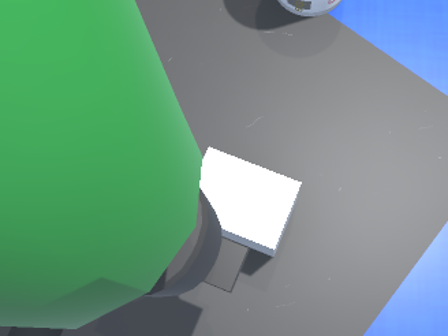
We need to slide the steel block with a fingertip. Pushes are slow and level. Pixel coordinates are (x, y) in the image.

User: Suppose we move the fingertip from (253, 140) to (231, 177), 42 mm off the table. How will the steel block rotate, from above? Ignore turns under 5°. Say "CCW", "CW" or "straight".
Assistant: CCW

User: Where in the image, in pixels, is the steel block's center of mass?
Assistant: (243, 205)

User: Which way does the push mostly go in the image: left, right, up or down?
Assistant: down
